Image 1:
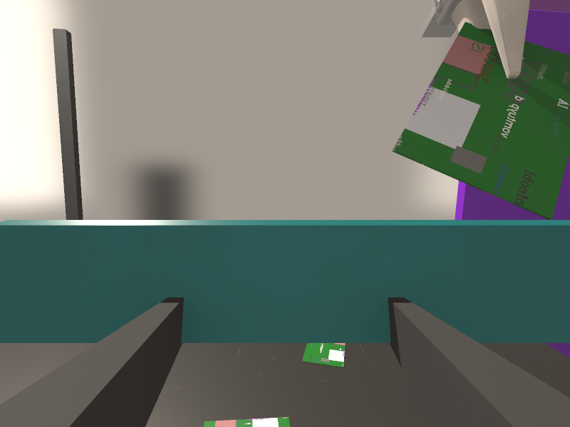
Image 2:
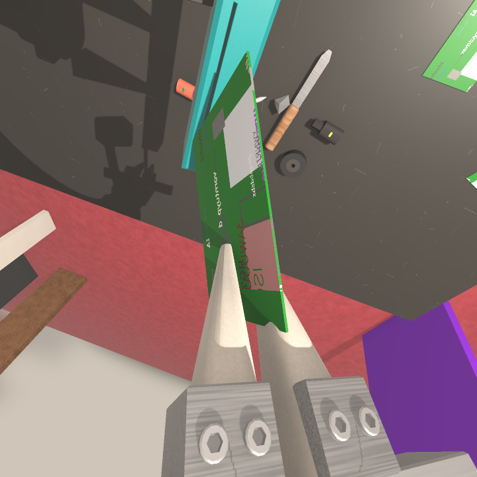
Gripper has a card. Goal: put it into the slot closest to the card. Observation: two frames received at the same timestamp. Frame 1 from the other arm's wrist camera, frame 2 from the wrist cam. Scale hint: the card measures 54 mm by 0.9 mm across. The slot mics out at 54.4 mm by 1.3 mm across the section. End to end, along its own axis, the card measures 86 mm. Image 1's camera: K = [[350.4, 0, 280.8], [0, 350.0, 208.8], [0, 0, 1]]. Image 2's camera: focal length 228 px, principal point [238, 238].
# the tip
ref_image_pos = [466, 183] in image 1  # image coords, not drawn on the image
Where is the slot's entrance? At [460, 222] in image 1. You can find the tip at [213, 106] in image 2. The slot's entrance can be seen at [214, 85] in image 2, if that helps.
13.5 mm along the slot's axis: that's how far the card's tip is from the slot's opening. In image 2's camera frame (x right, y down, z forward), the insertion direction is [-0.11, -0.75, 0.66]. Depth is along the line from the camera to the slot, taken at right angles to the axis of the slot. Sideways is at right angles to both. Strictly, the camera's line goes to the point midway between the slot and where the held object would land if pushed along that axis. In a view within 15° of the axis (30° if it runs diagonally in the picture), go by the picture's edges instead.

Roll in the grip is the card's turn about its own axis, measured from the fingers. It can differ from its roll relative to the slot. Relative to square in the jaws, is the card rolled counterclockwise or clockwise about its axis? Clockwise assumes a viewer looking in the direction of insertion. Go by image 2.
Clockwise

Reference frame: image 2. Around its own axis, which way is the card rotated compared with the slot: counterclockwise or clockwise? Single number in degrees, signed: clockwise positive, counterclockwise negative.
5

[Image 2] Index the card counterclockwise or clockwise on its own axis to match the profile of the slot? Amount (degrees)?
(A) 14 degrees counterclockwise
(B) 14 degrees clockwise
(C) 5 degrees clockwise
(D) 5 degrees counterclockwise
D

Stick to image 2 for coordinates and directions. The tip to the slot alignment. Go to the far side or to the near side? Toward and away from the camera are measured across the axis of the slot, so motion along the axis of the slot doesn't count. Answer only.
Near side

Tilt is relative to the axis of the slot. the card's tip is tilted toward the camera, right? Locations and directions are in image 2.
yes

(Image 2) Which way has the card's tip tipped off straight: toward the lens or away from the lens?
Toward the lens, by 34°.

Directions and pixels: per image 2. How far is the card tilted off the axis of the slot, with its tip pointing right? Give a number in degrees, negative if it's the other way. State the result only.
0
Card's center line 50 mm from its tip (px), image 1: [504, 92]
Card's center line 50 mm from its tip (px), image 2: [227, 224]
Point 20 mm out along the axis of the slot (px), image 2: [216, 101]
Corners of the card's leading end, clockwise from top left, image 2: [244, 53], [246, 54], [195, 139], [193, 139]
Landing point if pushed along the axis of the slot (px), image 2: [212, 95]
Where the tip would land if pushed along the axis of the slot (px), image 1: [471, 222]

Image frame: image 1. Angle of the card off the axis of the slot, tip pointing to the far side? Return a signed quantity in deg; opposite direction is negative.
-28

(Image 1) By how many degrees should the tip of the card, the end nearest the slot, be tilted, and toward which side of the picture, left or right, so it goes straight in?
20° to the right

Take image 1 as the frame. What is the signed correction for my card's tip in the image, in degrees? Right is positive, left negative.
20°

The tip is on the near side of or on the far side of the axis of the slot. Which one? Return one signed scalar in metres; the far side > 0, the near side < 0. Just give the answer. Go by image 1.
0.0022

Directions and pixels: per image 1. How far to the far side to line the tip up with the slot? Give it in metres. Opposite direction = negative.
-0.0022
